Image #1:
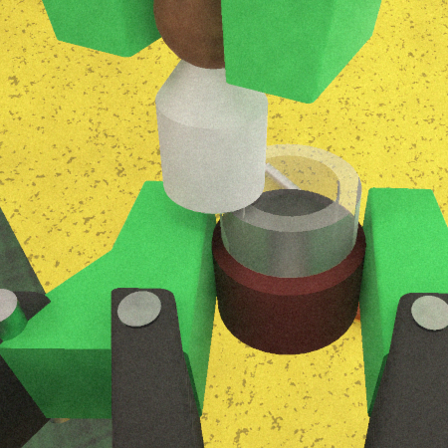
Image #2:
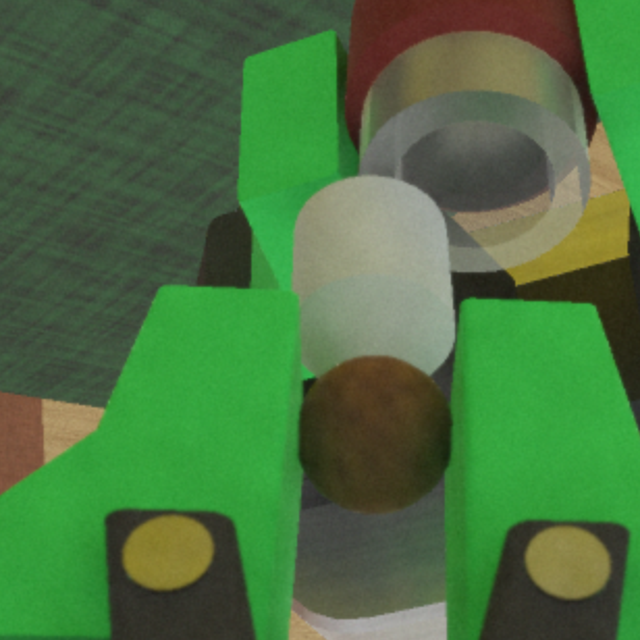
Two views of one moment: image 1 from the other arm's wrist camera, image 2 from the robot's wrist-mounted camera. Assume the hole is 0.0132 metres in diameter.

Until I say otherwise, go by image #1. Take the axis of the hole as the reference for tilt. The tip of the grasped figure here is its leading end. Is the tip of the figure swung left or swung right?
It's swung left.
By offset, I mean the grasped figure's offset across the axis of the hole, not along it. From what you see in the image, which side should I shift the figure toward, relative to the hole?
The right
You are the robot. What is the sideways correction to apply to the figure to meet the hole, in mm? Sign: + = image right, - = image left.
+9.7 mm
